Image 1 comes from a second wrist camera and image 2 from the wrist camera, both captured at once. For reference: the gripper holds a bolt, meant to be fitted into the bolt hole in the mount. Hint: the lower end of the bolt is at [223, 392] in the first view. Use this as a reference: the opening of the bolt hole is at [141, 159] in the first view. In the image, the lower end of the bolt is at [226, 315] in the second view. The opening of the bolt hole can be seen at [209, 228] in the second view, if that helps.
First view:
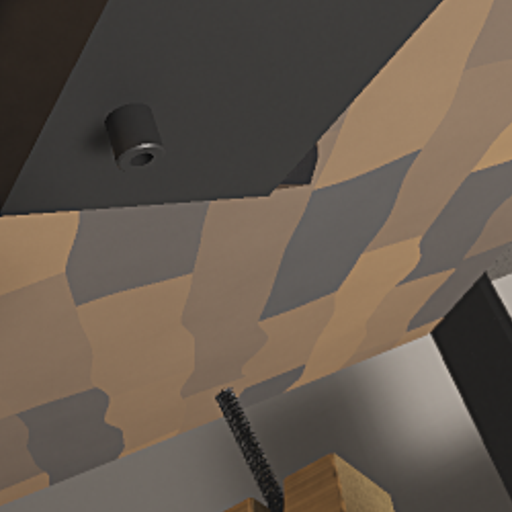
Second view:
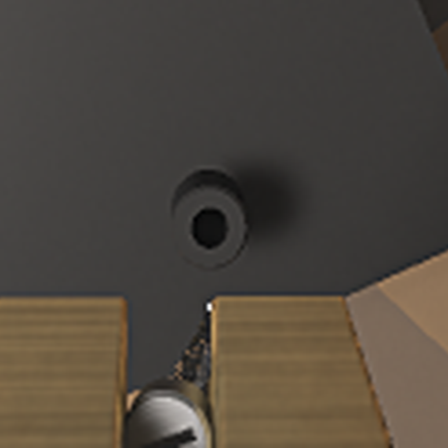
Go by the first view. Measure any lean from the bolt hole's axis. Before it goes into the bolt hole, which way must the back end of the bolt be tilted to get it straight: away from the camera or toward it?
The back end must be tilted 6° away from the camera.
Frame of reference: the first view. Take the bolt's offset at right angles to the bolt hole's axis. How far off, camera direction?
2.2 mm too far from the camera.
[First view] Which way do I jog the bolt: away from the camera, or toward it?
toward
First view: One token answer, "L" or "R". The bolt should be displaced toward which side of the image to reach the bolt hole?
L
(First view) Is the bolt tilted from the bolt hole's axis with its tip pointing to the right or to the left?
left
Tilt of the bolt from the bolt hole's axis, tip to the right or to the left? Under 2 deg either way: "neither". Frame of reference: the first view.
left
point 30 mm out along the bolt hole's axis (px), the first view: [191, 321]
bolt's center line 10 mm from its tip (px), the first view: [254, 456]
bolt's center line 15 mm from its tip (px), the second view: [195, 380]
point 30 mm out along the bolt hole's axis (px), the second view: [219, 309]
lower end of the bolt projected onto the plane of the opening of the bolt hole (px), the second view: [211, 202]
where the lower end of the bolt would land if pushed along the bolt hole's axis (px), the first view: [151, 162]
